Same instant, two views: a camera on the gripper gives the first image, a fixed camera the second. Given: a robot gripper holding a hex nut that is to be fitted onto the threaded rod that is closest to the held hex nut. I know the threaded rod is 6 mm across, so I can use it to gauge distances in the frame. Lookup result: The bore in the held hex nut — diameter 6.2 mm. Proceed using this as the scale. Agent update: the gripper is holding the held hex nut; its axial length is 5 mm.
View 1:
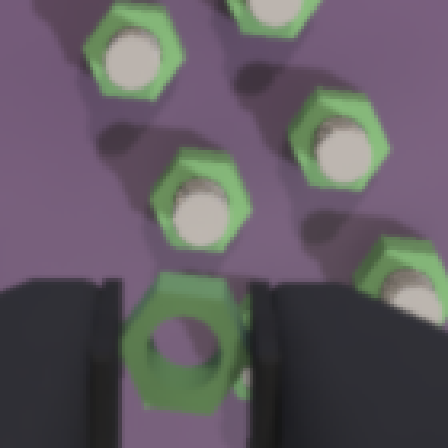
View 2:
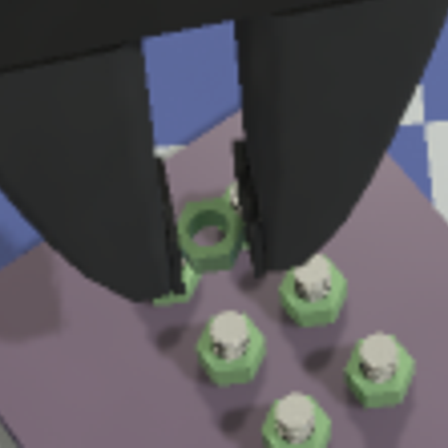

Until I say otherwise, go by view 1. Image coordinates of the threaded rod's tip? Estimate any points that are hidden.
(200, 219)
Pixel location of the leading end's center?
(187, 330)
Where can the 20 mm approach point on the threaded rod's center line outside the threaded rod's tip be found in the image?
(200, 286)
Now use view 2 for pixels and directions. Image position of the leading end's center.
(211, 244)
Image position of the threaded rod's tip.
(228, 327)
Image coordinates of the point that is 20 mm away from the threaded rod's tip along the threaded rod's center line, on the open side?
(221, 266)
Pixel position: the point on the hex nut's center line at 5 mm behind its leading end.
(208, 228)
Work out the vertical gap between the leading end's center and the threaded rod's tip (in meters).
0.029
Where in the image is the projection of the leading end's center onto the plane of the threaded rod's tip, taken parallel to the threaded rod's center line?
(222, 333)
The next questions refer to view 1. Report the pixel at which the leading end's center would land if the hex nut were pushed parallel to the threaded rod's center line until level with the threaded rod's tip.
(190, 227)
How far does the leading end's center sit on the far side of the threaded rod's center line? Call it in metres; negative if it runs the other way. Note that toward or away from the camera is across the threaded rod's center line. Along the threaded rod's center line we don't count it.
0.001
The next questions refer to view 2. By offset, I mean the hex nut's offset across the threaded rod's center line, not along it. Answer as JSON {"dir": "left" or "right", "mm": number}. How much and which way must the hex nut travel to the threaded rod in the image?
{"dir": "right", "mm": 1}
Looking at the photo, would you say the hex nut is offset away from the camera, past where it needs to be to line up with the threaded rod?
No
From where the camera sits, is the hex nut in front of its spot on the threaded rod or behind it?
in front
